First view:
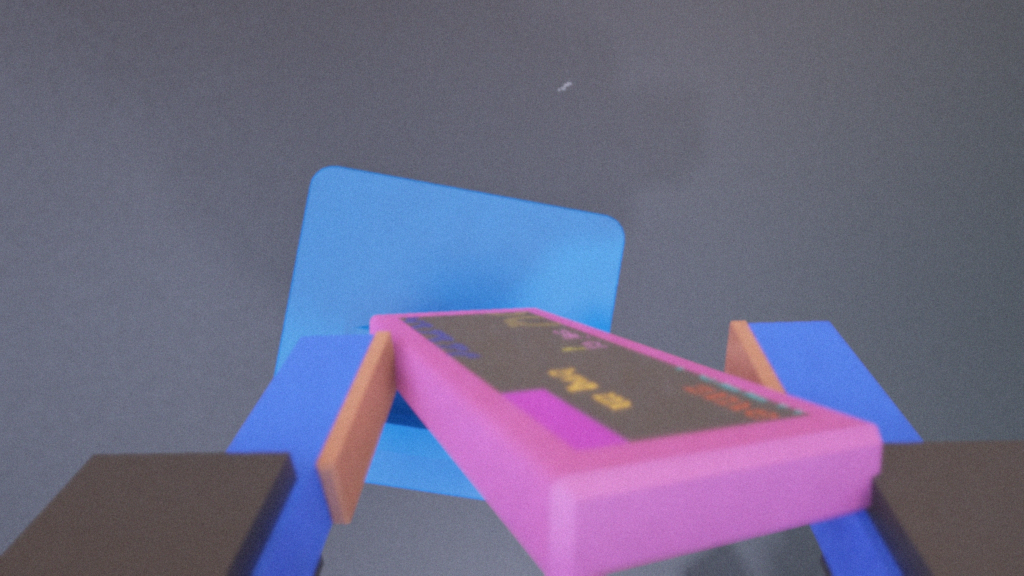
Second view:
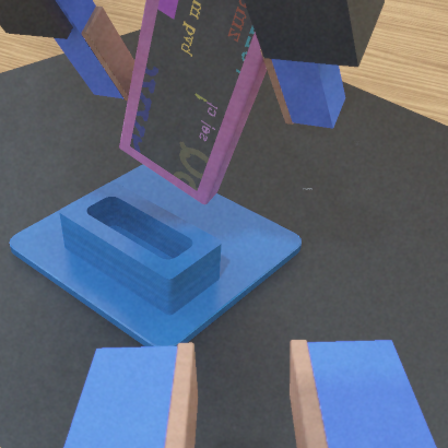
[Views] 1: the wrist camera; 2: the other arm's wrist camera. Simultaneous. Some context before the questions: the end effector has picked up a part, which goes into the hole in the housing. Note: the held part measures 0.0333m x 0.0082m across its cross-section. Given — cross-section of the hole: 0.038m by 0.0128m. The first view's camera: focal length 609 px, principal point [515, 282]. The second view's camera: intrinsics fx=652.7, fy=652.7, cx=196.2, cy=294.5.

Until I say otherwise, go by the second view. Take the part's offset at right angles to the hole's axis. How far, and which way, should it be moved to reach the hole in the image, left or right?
9.7 mm left

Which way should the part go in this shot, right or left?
It should go left.

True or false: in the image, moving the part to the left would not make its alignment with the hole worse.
True

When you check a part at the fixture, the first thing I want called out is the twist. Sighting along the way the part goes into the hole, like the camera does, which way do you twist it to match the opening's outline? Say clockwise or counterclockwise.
clockwise

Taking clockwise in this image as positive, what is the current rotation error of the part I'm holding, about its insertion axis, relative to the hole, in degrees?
-11°

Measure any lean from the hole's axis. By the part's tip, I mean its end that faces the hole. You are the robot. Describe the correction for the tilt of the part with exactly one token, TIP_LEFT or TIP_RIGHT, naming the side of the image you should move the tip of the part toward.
TIP_RIGHT

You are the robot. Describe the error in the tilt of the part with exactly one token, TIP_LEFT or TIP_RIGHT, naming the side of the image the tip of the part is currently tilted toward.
TIP_LEFT

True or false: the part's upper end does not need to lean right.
true

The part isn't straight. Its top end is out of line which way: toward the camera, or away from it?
toward

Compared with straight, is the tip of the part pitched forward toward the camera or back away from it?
The tip is pitched back away from the camera.

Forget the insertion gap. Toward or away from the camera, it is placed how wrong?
Too far away from the camera

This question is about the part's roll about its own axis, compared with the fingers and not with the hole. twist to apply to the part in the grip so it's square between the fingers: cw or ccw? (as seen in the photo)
ccw

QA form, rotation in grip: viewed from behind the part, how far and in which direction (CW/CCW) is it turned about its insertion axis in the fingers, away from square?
4° CW
